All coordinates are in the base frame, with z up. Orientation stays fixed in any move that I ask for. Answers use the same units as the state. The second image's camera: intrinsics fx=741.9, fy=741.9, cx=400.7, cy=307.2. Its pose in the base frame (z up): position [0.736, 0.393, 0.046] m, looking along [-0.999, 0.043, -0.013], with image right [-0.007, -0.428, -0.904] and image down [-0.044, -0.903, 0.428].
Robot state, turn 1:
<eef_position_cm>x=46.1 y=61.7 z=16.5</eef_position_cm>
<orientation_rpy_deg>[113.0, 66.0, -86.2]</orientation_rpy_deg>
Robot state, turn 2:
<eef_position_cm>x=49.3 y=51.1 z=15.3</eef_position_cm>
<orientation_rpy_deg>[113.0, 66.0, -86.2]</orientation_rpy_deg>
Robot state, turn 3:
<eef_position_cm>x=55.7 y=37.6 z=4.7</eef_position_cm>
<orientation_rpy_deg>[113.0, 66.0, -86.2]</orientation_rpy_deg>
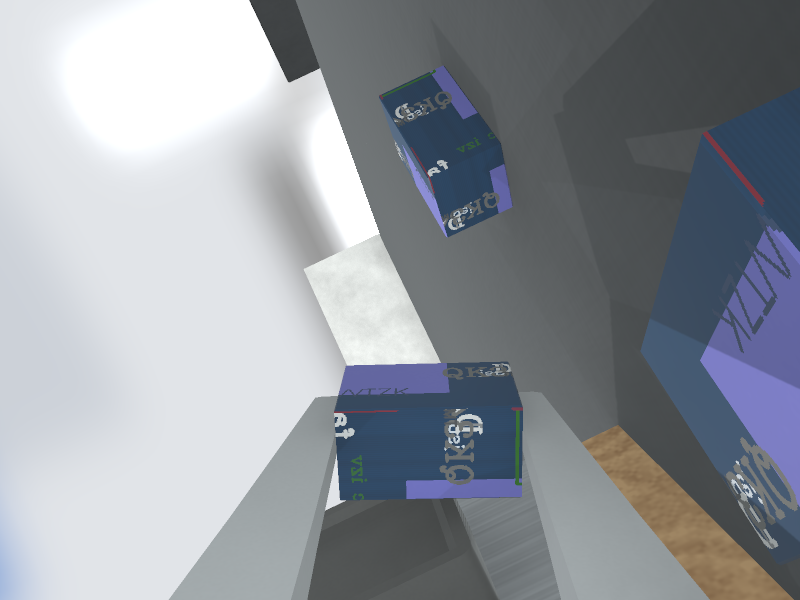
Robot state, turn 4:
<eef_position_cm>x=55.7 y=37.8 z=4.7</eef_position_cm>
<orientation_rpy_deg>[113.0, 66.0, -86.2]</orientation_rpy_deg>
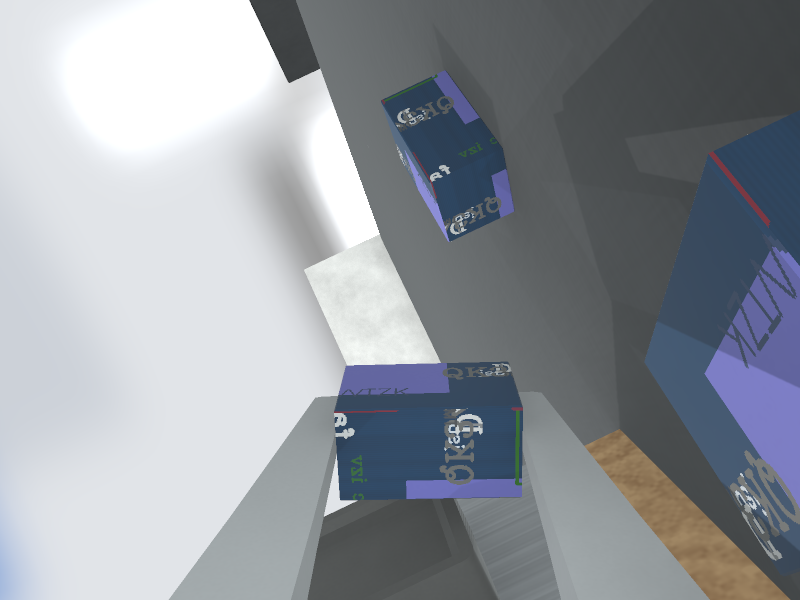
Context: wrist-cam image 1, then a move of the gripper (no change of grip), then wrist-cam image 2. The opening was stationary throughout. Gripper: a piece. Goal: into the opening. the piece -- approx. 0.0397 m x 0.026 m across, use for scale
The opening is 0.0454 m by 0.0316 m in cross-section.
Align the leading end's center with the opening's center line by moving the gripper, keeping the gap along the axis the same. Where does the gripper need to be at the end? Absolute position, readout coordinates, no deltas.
x=55.9 y=37.7 z=7.3
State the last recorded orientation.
[113.0, 66.0, -86.2]
